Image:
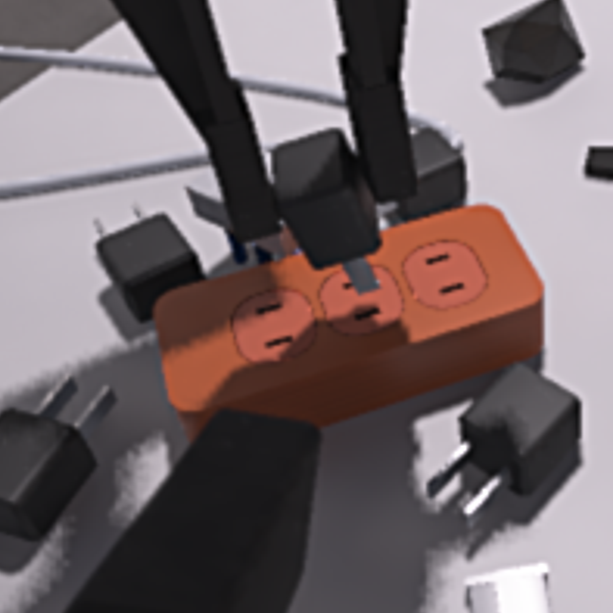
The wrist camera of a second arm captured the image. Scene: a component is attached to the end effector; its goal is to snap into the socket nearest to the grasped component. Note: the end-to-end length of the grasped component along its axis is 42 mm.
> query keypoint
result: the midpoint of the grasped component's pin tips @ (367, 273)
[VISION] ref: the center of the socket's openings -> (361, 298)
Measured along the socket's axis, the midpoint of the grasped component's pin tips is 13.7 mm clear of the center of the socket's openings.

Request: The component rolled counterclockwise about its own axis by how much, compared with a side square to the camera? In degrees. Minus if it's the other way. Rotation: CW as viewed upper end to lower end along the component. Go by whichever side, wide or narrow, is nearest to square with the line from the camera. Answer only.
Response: -15
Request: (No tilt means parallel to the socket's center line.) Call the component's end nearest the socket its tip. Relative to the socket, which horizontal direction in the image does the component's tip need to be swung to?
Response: Left
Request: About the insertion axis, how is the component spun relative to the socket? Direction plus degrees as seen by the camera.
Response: CW 10°
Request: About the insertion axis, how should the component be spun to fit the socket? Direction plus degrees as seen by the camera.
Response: CCW 10°
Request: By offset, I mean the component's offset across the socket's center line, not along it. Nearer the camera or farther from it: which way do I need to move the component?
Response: Farther from it.
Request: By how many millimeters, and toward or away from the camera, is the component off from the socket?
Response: 4.5 mm toward the camera.
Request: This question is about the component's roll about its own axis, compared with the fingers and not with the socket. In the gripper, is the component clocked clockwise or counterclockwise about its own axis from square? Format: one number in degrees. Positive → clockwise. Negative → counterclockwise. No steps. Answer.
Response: 10
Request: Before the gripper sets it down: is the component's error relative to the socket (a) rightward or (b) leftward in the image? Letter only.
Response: a
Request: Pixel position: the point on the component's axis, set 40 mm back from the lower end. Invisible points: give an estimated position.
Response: (309, 168)
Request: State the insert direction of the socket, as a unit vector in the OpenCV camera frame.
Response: [0.01, 0.71, 0.70]
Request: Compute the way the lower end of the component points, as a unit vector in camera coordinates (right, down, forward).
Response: [0.20, 0.63, 0.75]
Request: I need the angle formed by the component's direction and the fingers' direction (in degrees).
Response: 13°
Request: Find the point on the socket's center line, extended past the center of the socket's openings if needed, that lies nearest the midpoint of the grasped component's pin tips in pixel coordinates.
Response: (354, 263)
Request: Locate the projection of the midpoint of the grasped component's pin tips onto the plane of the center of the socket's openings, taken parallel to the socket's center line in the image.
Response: (374, 307)
